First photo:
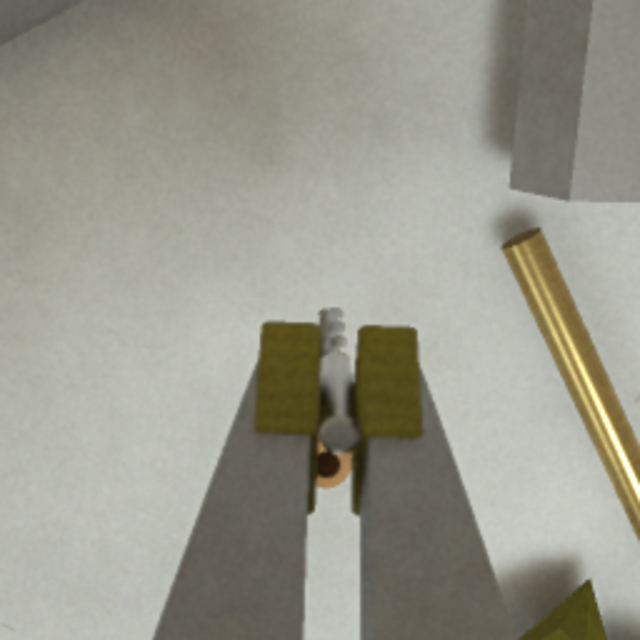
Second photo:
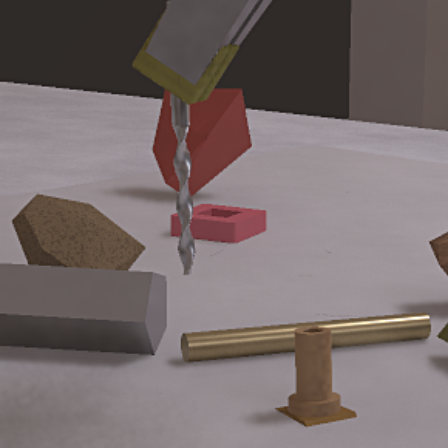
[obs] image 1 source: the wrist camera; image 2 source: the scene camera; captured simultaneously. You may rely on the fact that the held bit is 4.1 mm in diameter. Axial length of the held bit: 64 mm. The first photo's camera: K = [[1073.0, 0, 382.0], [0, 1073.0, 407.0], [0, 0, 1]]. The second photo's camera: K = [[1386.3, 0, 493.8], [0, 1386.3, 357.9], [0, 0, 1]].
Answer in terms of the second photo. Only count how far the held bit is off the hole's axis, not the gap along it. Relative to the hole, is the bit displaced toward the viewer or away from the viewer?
Away from the viewer
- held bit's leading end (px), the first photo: (331, 314)
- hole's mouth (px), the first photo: (326, 464)
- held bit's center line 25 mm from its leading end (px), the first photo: (333, 349)
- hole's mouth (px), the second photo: (312, 330)
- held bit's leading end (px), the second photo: (187, 273)
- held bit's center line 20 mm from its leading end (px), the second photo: (183, 191)
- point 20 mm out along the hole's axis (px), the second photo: (310, 249)
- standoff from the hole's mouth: 14 mm
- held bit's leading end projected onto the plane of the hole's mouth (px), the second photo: (190, 329)
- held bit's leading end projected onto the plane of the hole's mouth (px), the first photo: (329, 298)
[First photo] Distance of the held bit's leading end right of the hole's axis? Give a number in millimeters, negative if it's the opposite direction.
1
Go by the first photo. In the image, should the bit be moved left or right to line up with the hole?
Left
